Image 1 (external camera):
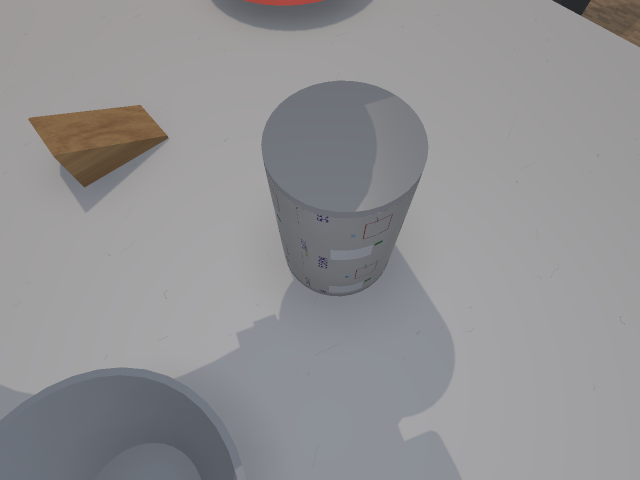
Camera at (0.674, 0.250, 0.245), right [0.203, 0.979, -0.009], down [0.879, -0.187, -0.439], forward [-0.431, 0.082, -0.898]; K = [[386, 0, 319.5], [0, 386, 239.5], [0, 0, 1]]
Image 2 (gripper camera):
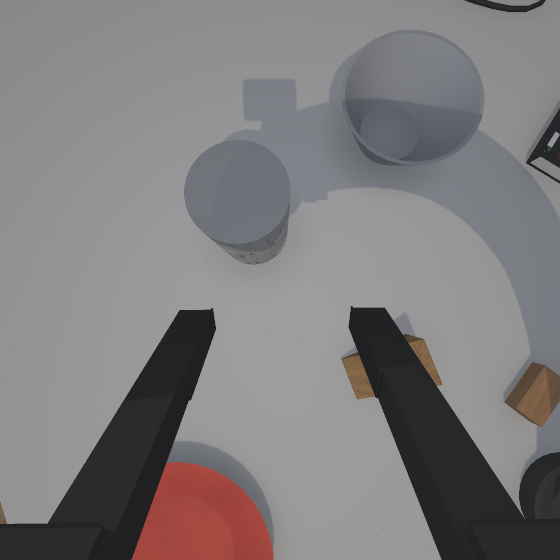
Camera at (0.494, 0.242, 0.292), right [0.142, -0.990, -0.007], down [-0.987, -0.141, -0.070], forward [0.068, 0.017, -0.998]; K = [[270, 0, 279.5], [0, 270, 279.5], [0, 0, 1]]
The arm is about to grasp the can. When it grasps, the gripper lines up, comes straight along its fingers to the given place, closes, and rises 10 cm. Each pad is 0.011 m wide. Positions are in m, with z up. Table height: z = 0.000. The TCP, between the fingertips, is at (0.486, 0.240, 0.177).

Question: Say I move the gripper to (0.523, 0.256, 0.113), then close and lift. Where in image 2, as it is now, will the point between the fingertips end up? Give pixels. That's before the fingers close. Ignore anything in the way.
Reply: (266, 252)

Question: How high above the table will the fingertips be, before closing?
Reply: 0.113 m

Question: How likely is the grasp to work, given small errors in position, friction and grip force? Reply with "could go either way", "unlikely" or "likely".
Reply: unlikely

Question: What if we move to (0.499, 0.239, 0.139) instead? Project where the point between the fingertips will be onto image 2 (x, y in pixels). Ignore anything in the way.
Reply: (287, 291)

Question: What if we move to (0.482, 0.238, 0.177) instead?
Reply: (285, 327)

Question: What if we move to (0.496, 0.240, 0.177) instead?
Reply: (285, 295)

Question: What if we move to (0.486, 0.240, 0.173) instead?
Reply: (282, 317)

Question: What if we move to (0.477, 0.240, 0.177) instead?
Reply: (279, 338)

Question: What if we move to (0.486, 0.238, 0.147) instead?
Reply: (285, 314)

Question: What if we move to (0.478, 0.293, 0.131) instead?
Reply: (192, 313)

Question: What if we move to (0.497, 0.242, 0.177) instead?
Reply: (282, 291)
